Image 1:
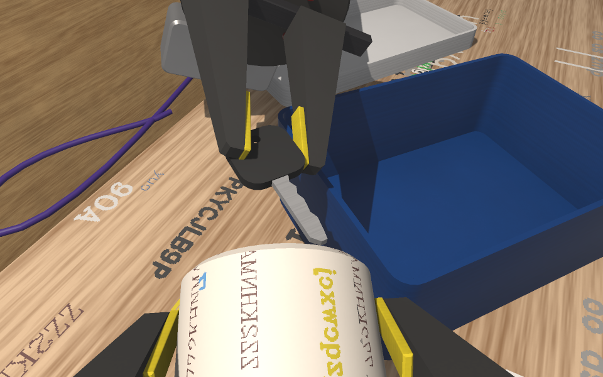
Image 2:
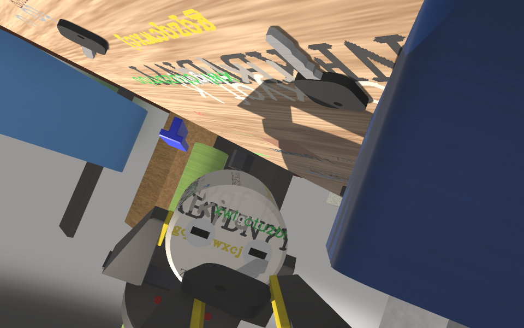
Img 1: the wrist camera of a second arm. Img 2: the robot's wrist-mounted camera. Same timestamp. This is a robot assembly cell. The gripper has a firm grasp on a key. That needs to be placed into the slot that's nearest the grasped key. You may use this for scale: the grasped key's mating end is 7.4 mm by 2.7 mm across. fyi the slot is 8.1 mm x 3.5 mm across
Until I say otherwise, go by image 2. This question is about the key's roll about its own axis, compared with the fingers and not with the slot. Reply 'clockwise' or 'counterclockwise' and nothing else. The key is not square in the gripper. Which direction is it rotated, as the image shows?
clockwise

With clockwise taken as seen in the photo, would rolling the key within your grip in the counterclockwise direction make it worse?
No

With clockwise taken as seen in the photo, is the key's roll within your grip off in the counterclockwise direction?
No

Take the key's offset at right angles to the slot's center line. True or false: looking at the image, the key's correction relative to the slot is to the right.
False

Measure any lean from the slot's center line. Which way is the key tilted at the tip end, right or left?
Right

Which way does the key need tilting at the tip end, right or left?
Left

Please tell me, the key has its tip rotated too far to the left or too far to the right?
Too far to the right.

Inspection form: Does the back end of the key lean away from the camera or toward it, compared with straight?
The back end leans 19° toward the camera.

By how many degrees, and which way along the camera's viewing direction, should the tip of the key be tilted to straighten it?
19° toward the camera

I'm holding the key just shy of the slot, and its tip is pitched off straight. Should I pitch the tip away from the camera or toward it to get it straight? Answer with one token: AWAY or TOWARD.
TOWARD

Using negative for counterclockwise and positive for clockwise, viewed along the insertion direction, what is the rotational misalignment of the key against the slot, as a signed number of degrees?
-6°
